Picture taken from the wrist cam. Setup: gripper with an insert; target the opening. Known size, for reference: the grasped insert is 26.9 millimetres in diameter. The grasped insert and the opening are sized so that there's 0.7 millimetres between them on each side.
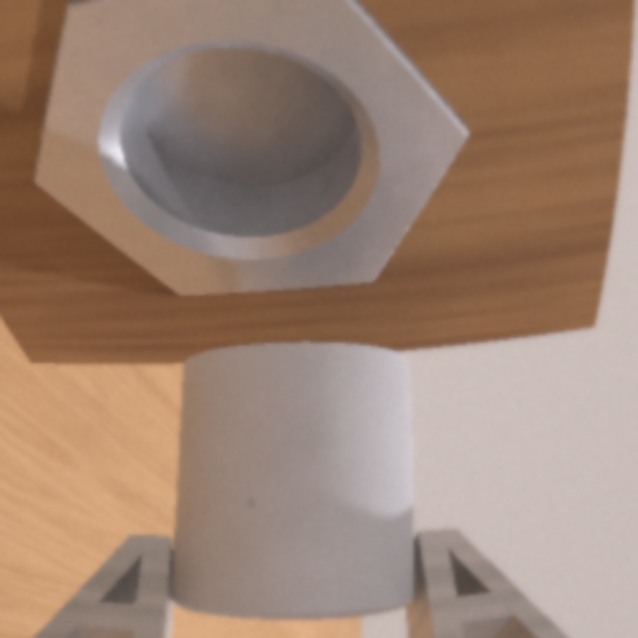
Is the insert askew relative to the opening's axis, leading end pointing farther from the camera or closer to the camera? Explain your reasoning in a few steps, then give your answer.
If it were straight, the insert would be seen about 56° from end-on
It's seen about 78° from end-on
Its tail end leans 78 - 56 = 22° farther from the camera, so its leading end points closer to the camera
=> closer
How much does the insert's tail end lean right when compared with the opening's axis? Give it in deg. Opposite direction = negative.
5
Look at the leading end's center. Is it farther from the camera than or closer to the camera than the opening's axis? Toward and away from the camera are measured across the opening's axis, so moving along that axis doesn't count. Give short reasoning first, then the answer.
Leading end at (295, 368), opening at (237, 162)
Gap along the axis ≈ 13.3 mm
Pushed straight in, it lands at (301, 285)
Its miss has a component of 115.5 px farther from the camera
Scale that way ≈ 5.74 px/mm
Offset = 115.5 / 5.74 = 20.1 mm
=> farther
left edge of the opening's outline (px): (116, 150)
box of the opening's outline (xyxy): [116, 57, 362, 248]
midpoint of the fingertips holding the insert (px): (292, 554)
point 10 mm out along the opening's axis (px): (227, 224)
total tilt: 23°
